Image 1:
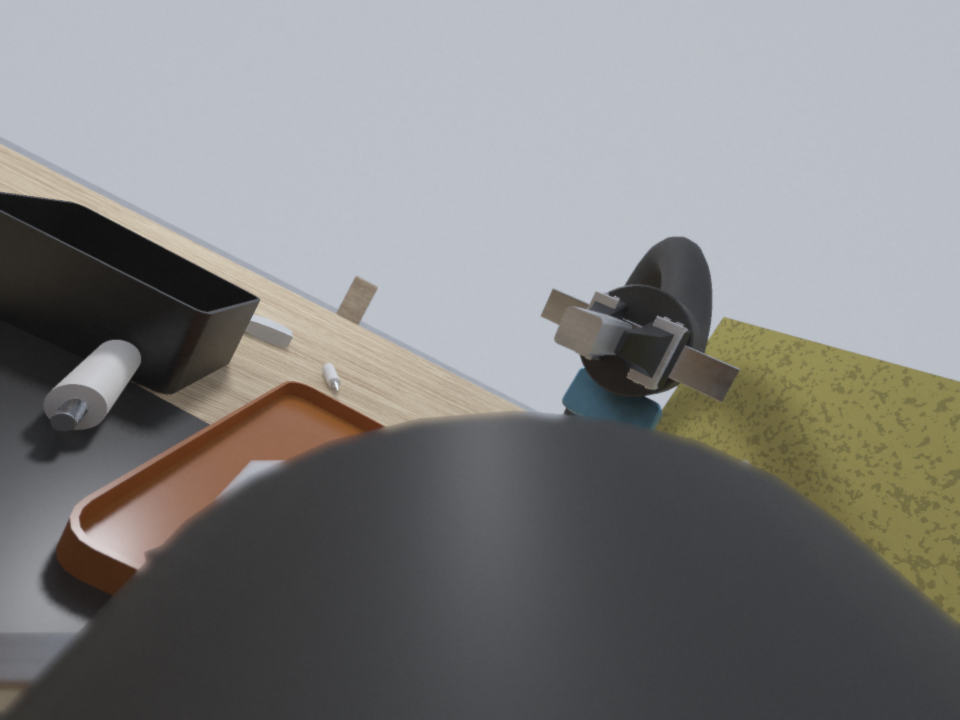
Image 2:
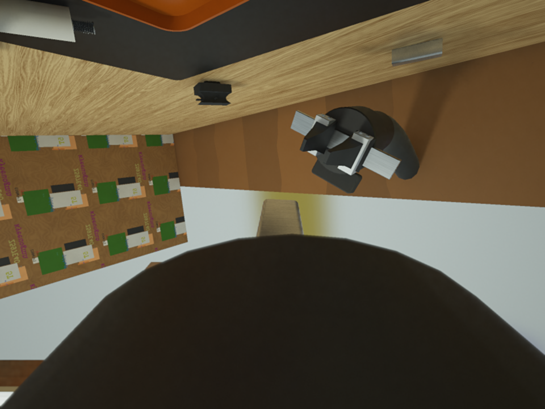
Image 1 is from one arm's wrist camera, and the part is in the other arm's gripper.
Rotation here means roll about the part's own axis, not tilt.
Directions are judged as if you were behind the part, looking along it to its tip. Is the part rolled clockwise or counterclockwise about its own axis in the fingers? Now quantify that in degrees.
clockwise, 2°
